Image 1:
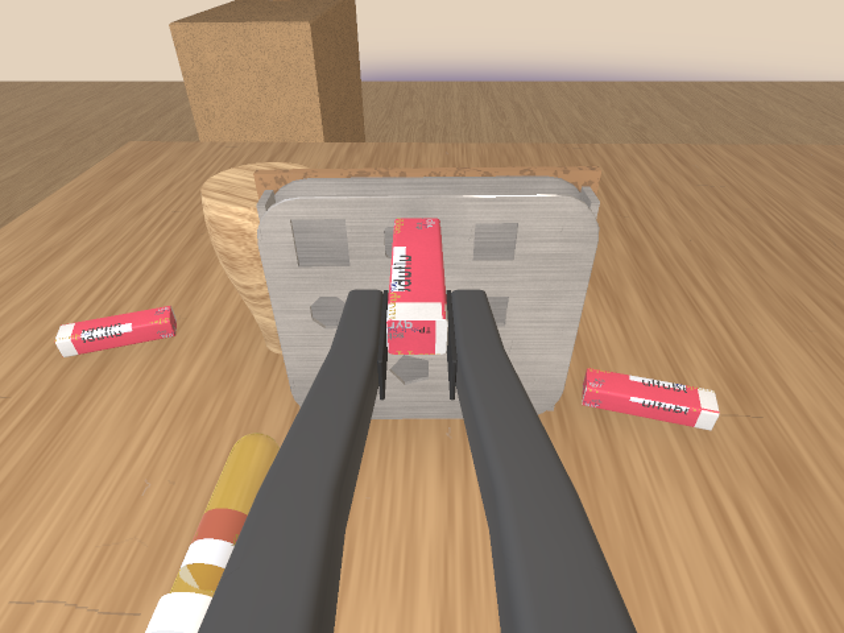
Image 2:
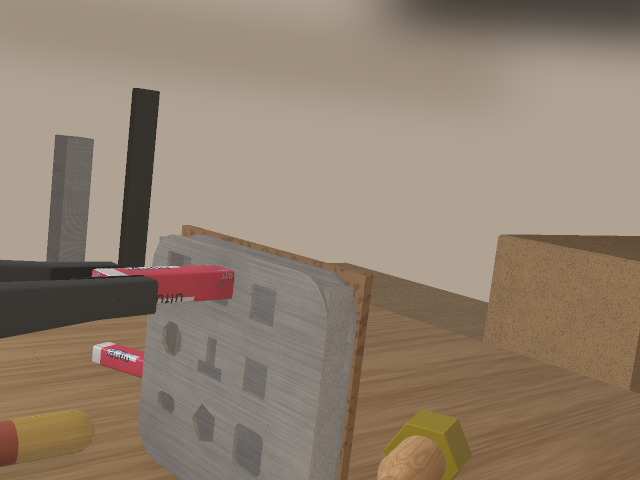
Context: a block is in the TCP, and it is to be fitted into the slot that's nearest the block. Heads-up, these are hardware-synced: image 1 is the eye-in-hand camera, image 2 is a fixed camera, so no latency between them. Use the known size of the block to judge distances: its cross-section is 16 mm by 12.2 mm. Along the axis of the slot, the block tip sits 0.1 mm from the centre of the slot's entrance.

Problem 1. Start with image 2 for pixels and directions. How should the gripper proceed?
Shift the block 2.9 mm toward the bottom of the picture and 4.2 mm away from the viewer. Then guide it straight in.

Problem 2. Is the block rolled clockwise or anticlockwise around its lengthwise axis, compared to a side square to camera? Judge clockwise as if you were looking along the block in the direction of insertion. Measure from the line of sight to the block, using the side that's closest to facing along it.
Clockwise

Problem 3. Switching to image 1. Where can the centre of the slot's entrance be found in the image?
[408, 242]

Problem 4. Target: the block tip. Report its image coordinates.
[417, 233]

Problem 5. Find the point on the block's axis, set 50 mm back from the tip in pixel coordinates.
[417, 320]

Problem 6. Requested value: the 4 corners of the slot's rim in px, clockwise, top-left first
[383, 226], [431, 226], [431, 258], [385, 258]

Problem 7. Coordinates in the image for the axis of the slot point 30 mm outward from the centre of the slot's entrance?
[406, 290]

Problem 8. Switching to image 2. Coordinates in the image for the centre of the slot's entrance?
[217, 288]

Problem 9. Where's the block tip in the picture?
[222, 281]

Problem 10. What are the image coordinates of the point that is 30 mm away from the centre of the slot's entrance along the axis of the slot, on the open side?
[157, 292]

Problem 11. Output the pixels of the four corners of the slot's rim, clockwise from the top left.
[207, 270], [230, 277], [227, 307], [204, 298]

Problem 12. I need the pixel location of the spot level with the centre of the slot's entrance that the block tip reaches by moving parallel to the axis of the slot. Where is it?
[222, 281]

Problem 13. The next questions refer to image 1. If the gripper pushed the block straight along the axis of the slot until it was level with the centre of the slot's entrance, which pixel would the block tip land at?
[417, 233]

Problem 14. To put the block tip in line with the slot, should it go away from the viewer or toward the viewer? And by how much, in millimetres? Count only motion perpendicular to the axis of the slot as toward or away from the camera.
Away, 3.9 mm
